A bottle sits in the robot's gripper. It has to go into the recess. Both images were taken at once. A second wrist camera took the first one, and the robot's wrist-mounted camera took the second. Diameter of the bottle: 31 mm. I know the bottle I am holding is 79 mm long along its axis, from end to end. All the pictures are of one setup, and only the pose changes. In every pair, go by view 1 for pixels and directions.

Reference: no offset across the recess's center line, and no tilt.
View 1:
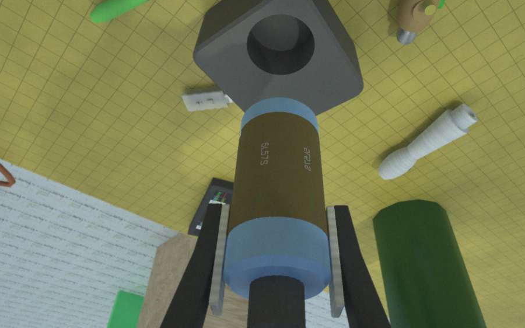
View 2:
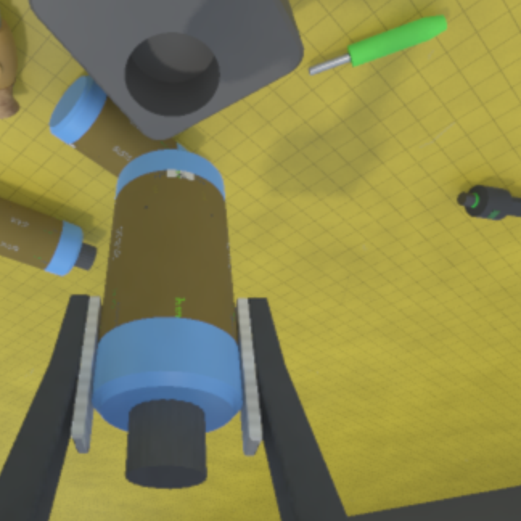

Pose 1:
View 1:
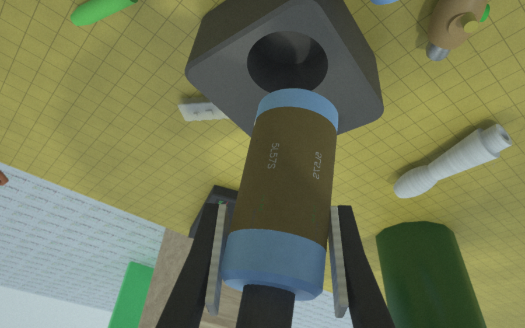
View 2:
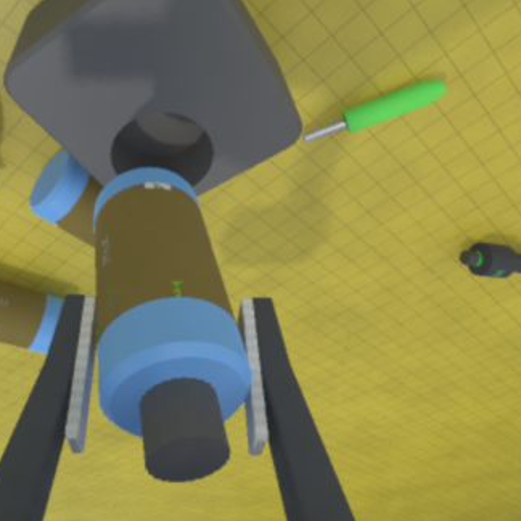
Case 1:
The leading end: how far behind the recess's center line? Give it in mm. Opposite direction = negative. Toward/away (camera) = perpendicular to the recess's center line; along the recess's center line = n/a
0
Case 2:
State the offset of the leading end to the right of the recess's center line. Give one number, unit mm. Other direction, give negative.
6
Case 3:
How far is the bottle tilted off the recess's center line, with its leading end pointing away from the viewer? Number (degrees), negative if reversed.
-8
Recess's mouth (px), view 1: (287, 66)

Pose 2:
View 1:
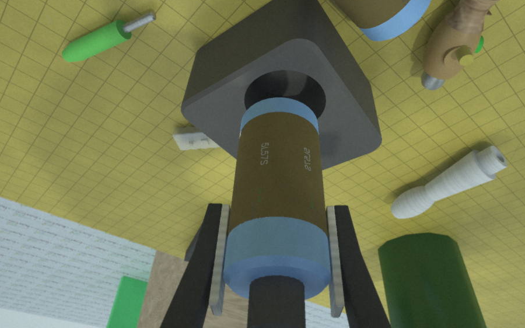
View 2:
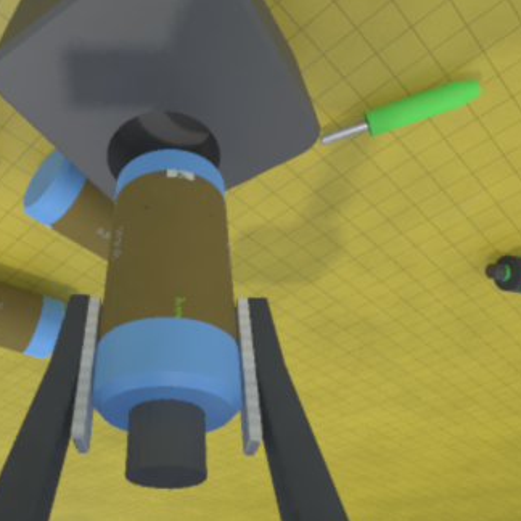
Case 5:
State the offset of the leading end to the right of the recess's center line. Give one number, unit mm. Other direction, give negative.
-2
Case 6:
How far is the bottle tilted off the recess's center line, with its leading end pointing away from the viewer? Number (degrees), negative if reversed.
3
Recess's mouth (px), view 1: (285, 103)
